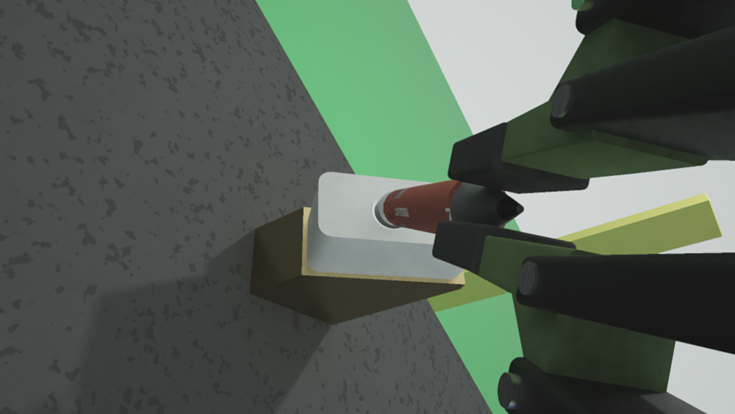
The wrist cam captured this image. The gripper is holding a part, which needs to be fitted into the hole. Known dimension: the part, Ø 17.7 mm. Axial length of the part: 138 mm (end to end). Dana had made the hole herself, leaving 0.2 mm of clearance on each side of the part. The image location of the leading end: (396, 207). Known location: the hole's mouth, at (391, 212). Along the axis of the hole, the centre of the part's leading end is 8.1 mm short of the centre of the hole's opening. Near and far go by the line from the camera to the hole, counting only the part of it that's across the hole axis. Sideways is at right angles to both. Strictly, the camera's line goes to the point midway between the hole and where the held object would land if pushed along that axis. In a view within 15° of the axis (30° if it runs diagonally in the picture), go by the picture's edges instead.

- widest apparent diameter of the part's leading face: 32 px
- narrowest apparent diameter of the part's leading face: 31 px
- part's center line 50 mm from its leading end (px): (420, 208)
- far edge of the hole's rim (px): (398, 199)
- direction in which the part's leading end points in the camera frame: [-0.13, 0.00, 0.99]
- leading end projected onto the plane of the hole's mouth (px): (391, 216)

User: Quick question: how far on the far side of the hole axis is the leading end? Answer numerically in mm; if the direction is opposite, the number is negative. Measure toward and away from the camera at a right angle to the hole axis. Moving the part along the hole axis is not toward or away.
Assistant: -2

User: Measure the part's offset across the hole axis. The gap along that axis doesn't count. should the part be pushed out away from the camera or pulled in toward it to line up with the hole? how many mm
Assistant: pushed out away from the camera, 2 mm

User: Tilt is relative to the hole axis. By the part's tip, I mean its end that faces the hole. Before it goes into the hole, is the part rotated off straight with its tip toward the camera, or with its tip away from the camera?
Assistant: It's rotated with its tip away from the camera.

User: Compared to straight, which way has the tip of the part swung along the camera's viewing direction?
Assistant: Away from the camera
